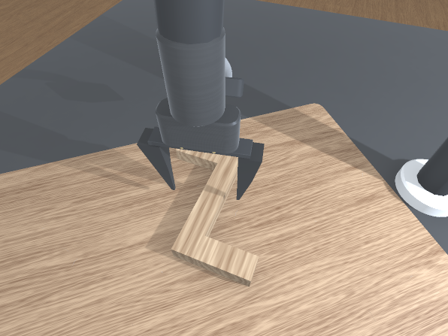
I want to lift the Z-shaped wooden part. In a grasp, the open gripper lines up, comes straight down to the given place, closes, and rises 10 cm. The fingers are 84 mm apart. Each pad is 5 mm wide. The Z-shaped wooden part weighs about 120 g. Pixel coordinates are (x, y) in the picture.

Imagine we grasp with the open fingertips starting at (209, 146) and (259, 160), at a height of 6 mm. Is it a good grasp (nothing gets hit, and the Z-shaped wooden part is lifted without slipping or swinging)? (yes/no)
no
